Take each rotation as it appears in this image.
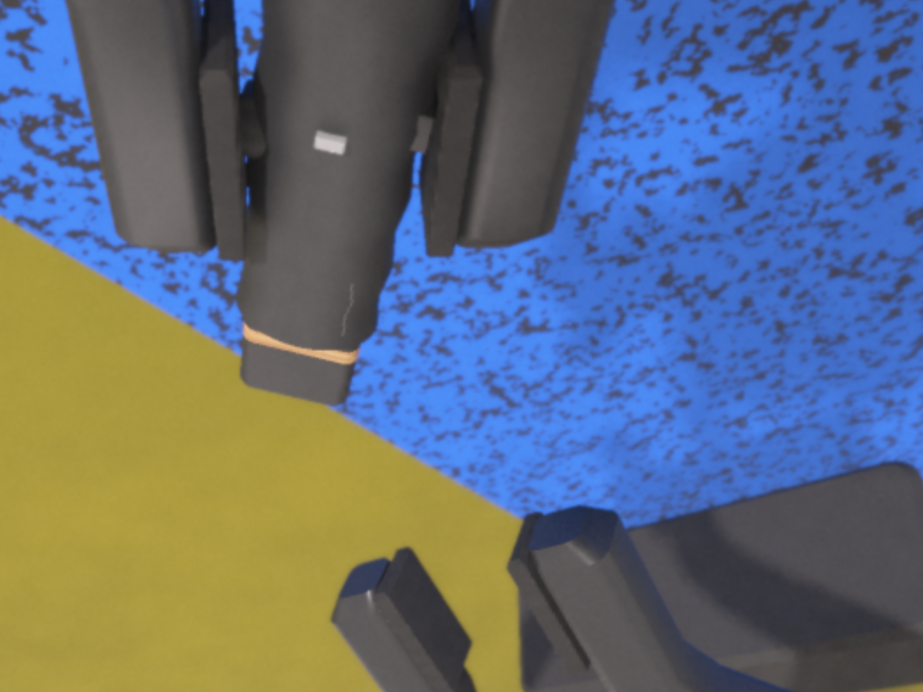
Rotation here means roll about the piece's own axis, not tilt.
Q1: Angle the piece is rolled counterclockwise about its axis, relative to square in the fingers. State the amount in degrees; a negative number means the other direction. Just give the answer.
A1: -12

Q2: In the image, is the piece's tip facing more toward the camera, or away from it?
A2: Away
